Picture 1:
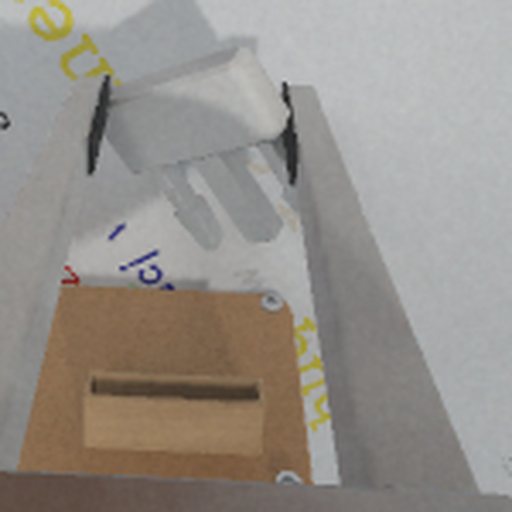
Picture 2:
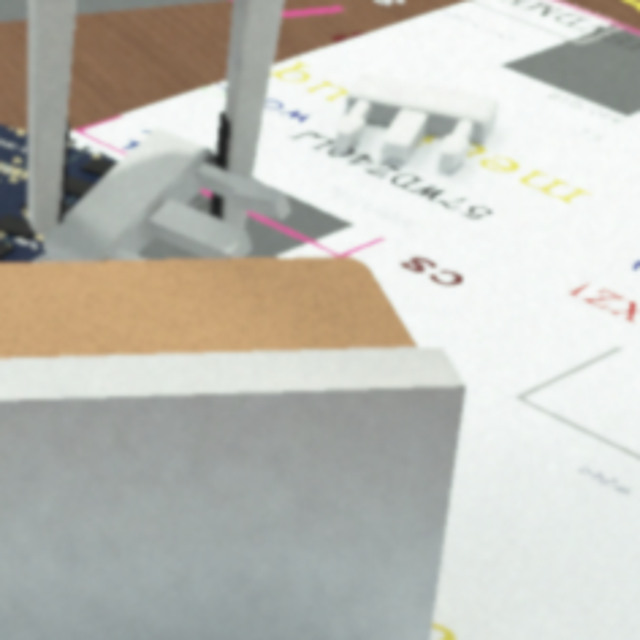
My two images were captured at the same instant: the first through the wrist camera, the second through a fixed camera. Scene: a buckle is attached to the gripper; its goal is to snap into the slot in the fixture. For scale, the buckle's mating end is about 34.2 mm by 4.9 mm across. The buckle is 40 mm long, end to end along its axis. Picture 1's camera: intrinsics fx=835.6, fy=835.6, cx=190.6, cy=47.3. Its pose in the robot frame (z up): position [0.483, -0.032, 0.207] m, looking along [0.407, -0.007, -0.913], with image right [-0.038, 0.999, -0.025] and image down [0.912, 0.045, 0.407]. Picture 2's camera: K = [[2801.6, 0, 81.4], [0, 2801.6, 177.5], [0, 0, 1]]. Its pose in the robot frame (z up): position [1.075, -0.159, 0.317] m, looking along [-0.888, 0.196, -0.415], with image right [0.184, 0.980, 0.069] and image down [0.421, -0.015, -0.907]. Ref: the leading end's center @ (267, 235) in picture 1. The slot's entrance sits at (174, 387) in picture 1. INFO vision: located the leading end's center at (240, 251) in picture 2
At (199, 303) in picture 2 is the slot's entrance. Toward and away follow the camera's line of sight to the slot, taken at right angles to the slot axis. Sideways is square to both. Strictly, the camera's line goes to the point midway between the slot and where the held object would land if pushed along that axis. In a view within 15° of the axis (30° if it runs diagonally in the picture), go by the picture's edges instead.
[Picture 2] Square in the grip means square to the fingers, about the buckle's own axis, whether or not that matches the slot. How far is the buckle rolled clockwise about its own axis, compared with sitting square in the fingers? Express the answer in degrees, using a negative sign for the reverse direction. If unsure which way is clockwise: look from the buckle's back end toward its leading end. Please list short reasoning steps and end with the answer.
Across its leading end, its midline runs from (192, 300) to (288, 202)
Square in the fingers, that would run from (188, 269) to (291, 233)
So it's rolled about 29° clockwise
Answer: +29
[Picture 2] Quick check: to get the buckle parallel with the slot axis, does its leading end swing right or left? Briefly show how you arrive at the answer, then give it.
Leading end at (240, 251)
30 mm back along its center line: (135, 205)
If it were straight, that would be at (207, 188)
The difference has a component of 72.7 px left
At about 4.75 px/mm, that's 72.7 / 4.75 = 15.3 mm
Its back end leans asin(15.3 / 30) = 31° that way, so its leading end points right
Answer: left
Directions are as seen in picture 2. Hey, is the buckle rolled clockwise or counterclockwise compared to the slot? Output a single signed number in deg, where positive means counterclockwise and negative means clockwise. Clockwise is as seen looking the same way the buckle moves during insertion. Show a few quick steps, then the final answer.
Across its leading end, its midline runs from (192, 300) to (288, 202)
Matched to the slot, that would run from (188, 270) to (291, 232)
So it's rolled about 28° clockwise
Answer: -28
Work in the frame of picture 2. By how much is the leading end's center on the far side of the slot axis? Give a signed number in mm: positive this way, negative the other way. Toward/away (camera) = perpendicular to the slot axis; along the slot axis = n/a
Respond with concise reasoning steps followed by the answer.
Picture 2: leading end at (240, 251), slot at (199, 303)
Picture 1: leading end at (267, 235), slot at (174, 387)
Let g be the gap along the axis, d the offset away from picture 2's camera, and s the offset to the right in picture 2
s ≈ 11.8 mm
In picture 2 it looks 5.9 mm out along the axis: 0.51 g - 0.86 d + 0.02 s = 5.9
In picture 1 it looks 28.5 mm out along the axis: 0.69 g + 0.63 d - 0.36 s = 28.5
Solving: g = 34.7 mm, d = 14.0 mm
Answer: +14.0
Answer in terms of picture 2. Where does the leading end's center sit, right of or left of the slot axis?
right
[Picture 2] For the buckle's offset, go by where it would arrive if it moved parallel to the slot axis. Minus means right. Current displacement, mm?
-11.8 mm
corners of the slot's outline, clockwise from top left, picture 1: (92, 373), (257, 381), (259, 402), (89, 394)
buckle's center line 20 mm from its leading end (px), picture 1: (215, 158)
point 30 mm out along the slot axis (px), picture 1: (179, 271)
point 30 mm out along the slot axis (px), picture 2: (166, 233)
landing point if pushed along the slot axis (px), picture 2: (283, 331)
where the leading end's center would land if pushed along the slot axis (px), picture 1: (255, 367)
